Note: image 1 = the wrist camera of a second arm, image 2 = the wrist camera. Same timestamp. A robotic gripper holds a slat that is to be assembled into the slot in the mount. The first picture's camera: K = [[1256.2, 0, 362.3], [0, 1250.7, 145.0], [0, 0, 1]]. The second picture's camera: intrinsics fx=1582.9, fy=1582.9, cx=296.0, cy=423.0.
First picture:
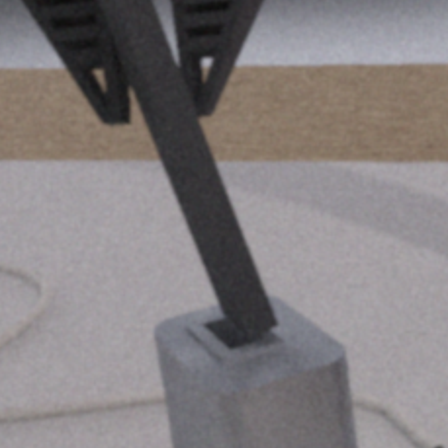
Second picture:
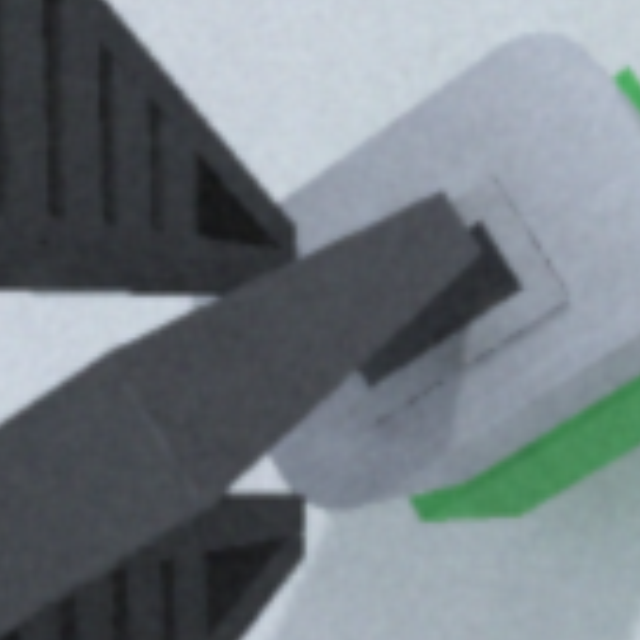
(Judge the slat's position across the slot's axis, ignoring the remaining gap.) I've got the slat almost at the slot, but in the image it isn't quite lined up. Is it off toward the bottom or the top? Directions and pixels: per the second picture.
top

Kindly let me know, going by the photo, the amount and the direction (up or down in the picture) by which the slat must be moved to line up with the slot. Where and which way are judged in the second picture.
Down, 2.7 mm

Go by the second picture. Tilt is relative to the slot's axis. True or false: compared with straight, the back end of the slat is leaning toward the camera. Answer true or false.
true

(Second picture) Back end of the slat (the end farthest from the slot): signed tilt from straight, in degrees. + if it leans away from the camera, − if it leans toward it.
-9°

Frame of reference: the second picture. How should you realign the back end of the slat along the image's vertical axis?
Tilt it up

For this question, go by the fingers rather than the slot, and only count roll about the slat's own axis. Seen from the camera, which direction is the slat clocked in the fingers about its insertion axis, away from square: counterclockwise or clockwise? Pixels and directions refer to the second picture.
counterclockwise

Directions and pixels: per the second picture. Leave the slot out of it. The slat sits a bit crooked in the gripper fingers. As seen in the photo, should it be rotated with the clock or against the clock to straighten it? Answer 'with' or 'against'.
with

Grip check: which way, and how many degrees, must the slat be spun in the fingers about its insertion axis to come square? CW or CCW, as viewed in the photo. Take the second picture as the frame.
CW 30°

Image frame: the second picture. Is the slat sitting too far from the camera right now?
Yes
